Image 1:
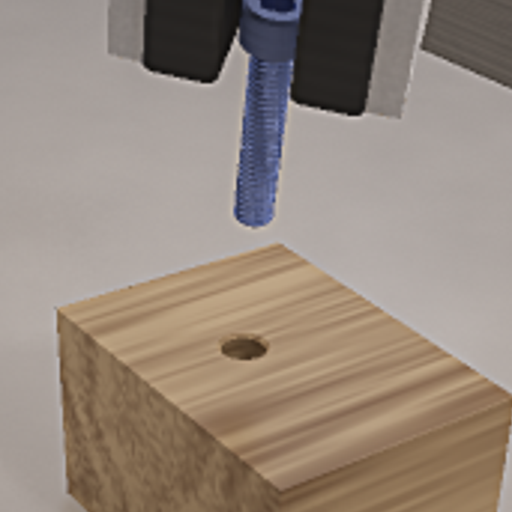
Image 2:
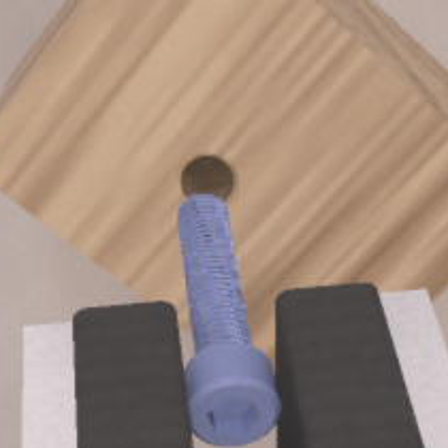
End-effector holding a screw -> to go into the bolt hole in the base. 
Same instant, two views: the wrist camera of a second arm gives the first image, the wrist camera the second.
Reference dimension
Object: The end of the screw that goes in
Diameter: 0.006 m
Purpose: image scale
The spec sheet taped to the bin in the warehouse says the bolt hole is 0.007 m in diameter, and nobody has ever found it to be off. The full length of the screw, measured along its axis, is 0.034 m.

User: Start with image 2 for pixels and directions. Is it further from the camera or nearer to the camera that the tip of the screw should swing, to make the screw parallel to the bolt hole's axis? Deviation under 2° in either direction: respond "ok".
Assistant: further
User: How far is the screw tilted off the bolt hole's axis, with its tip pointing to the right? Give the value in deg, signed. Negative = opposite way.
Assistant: -8
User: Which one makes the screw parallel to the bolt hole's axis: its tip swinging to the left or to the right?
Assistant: right
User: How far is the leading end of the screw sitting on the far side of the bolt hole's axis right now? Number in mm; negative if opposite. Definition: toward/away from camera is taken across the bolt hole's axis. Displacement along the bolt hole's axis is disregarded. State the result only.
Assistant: -3.8
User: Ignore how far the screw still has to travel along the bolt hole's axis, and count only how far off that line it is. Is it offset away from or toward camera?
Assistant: Toward
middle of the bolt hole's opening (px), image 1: [243, 346]
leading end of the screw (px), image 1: [253, 215]
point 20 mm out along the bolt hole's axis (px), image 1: [247, 226]
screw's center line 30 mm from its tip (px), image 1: [274, 33]
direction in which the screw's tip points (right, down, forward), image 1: [-0.12, 0.59, 0.80]
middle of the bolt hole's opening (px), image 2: [207, 183]
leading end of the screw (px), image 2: [202, 214]
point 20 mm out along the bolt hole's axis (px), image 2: [202, 246]
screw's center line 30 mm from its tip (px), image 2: [229, 386]
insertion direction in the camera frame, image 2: [0.02, -0.57, 0.82]
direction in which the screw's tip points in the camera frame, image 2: [-0.10, -0.72, 0.68]
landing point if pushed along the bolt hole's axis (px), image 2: [206, 154]
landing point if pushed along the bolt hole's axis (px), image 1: [249, 334]
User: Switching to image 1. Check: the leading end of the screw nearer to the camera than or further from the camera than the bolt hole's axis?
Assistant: further
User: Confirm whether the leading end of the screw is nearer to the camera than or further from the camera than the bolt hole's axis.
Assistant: further
